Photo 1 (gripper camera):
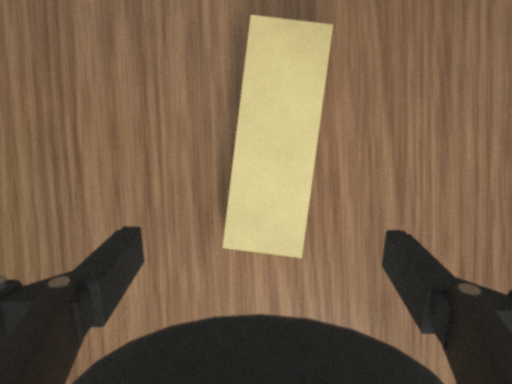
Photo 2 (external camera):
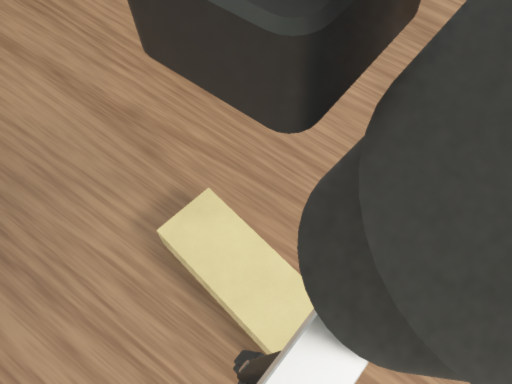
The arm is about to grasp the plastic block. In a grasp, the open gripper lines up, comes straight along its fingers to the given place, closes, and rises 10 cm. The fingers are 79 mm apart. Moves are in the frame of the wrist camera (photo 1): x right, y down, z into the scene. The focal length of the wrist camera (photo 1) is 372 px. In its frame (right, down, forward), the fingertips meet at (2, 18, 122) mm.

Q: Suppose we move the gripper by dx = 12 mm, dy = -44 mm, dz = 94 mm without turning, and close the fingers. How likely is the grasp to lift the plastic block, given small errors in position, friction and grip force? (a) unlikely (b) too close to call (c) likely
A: b

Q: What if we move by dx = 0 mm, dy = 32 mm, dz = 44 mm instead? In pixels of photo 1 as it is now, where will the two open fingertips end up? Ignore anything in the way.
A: (172, 301) and (349, 305)

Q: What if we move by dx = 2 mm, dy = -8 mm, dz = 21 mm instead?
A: (163, 215) and (368, 218)

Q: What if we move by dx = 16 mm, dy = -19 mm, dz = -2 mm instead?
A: (191, 188) and (436, 191)
